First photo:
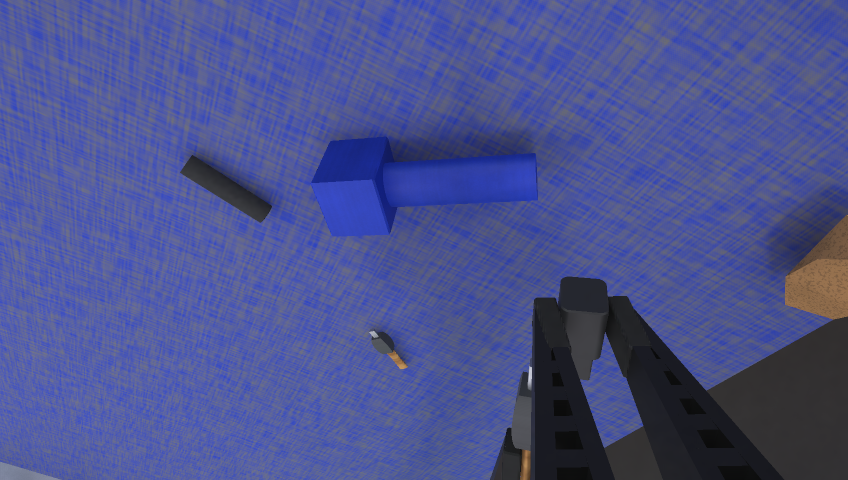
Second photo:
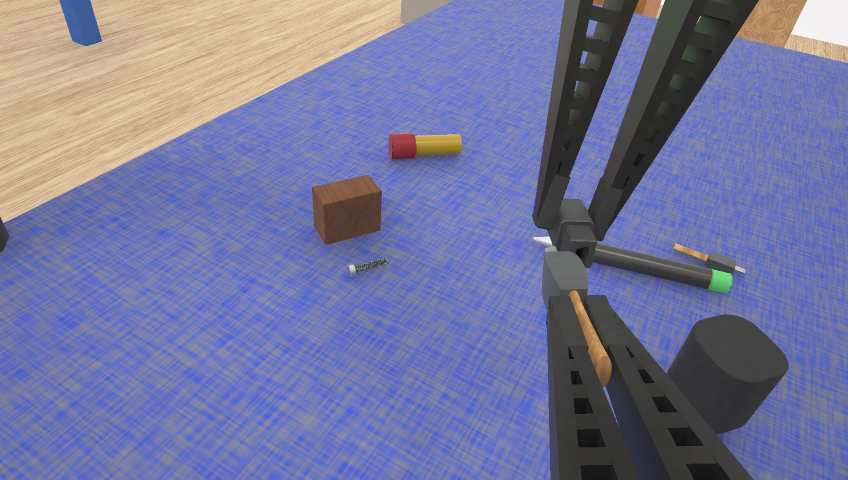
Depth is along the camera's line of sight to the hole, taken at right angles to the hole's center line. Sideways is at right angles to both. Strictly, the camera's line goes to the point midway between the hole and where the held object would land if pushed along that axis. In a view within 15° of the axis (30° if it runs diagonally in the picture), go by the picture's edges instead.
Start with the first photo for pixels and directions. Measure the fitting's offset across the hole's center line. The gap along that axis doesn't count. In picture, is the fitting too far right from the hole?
No
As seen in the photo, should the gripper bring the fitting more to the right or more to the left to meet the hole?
It should bring it more to the right.
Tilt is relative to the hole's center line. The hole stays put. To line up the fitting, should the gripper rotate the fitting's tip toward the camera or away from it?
Rotate the tip 5° toward the camera.
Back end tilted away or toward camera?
toward
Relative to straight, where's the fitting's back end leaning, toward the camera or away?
It's leaning toward the camera.
